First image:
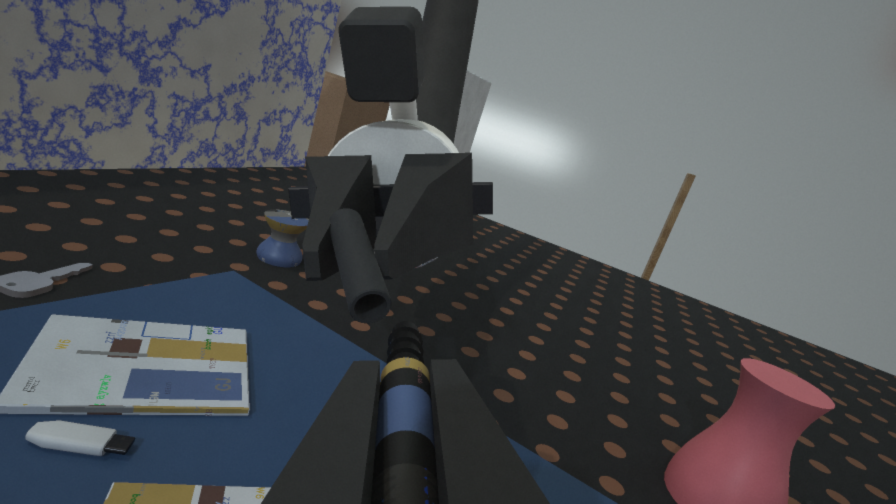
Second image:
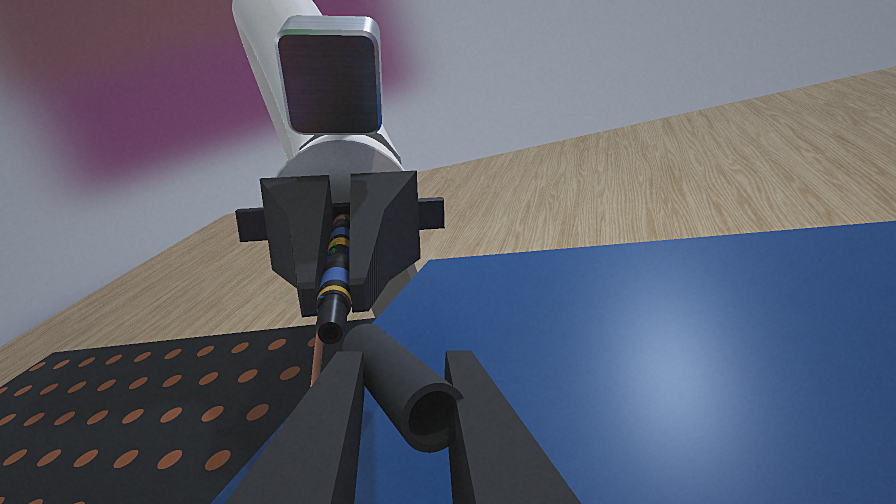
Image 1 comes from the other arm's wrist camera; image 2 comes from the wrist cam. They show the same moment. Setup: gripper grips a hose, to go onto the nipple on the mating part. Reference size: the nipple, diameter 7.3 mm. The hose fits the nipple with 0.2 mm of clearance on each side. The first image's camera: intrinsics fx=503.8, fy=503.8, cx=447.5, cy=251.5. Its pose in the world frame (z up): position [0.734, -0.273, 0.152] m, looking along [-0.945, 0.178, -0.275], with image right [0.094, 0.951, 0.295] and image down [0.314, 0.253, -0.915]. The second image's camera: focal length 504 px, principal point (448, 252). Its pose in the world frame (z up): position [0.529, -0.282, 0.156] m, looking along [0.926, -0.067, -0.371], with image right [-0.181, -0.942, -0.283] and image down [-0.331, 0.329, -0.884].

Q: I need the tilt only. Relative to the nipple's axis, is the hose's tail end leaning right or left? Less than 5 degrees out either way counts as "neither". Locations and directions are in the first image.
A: left
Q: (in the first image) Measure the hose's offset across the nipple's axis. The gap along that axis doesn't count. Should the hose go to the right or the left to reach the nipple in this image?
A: The right
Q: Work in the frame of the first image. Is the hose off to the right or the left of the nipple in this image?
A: The left
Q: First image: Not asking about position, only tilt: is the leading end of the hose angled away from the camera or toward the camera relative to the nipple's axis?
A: away
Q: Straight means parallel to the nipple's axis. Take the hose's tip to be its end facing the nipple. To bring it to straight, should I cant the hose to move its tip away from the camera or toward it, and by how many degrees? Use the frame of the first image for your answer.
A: Tip toward the camera, 10°
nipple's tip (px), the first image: (405, 332)
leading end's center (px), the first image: (370, 307)
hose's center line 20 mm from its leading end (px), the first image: (356, 261)
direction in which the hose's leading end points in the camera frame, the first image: [0.31, 0.52, -0.80]
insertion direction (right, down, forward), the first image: [0.08, 0.36, -0.93]
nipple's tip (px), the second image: (330, 333)
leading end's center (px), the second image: (365, 346)
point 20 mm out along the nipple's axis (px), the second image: (324, 377)
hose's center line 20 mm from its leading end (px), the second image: (391, 373)
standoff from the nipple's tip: 0.0102 m
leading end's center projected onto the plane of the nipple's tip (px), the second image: (364, 326)
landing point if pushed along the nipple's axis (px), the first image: (367, 329)
